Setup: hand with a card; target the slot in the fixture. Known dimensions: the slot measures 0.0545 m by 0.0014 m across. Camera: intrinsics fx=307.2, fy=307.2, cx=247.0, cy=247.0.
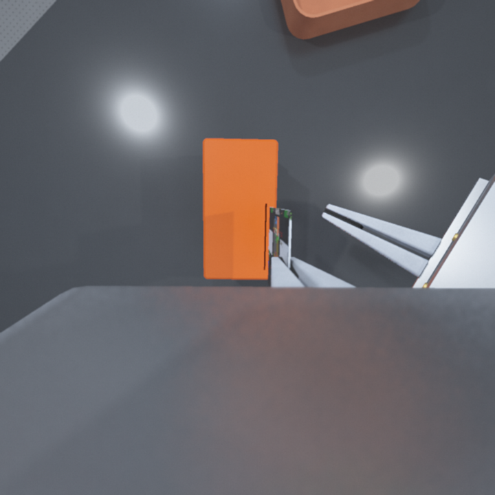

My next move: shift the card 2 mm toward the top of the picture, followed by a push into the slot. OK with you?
Yes. It's already straight, so go ahead.
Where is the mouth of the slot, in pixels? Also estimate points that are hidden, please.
(265, 237)
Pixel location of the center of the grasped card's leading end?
(269, 245)
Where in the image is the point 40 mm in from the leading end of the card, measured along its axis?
(276, 255)
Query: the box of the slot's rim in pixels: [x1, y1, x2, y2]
[263, 204, 266, 269]
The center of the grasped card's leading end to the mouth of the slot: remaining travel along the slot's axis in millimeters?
Hard to tell when looking along the axis: about 15 to 41 mm. A side view would settle it.
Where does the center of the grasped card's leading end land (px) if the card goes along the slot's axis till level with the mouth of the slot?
(265, 239)
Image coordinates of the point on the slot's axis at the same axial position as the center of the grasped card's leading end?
(269, 242)
